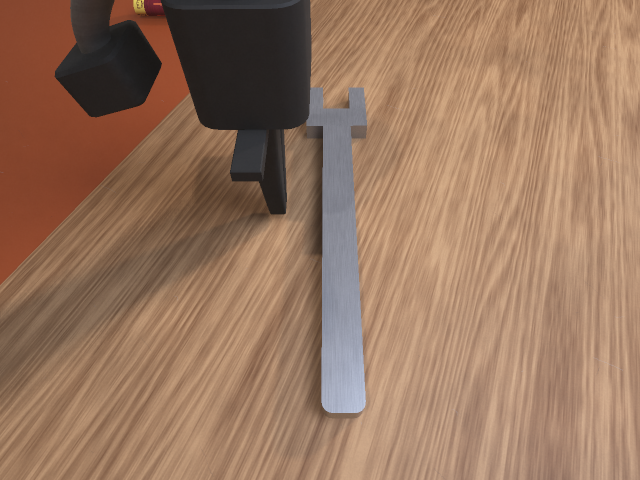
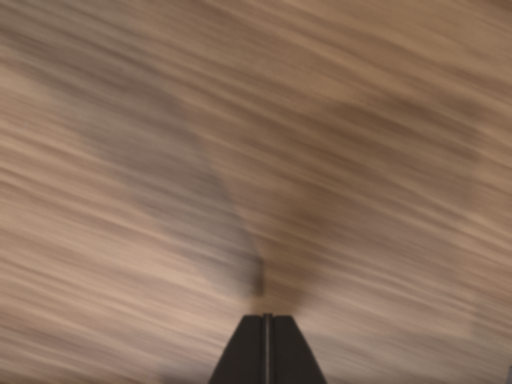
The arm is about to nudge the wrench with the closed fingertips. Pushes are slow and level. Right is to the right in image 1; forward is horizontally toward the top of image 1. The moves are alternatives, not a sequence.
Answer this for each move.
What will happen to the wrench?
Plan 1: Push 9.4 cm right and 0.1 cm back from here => It slides, and turns counterclockwise by about 20° (seen from above).
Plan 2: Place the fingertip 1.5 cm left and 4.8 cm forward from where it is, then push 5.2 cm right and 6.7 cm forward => It slides, and turns clockwise by about 10° (seen from above).
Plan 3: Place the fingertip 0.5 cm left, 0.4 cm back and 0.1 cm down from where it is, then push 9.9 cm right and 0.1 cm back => It slides, and turns counterclockwise by about 30° (seen from above).
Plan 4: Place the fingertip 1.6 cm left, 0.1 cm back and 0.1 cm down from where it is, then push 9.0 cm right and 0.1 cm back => It slides, and turns counterclockwise by about 15° (seen from above).
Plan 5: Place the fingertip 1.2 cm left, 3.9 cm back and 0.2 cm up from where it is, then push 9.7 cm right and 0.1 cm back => It slides, and turns counterclockwise by about 30° (seen from above).
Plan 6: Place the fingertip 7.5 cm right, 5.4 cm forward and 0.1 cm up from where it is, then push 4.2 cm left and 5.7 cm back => It slides along with almost no turn.
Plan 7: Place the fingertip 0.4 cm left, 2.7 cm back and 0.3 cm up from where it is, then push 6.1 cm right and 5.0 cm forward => It slides along with almost no turn.
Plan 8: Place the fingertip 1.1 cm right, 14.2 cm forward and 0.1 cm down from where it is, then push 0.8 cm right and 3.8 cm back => It slides along with almost no turn.
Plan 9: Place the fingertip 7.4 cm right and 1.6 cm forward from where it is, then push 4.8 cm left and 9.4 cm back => It slides, and turns clockwise by about 10° (seen from above).
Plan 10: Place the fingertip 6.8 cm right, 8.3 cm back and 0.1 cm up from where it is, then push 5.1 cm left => It slides, and turns clockwise by about 15° (seen from above).
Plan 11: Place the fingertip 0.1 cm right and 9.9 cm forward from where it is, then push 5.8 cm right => It slides, and turns clockwise by about 15° (seen from above).
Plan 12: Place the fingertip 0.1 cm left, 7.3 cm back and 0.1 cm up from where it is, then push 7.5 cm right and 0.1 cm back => It slides, and turns counterclockwise by about 20° (seen from above).
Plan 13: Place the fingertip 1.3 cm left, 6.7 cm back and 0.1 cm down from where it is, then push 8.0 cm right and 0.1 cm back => It slides, and turns counterclockwise by about 20° (seen from above).
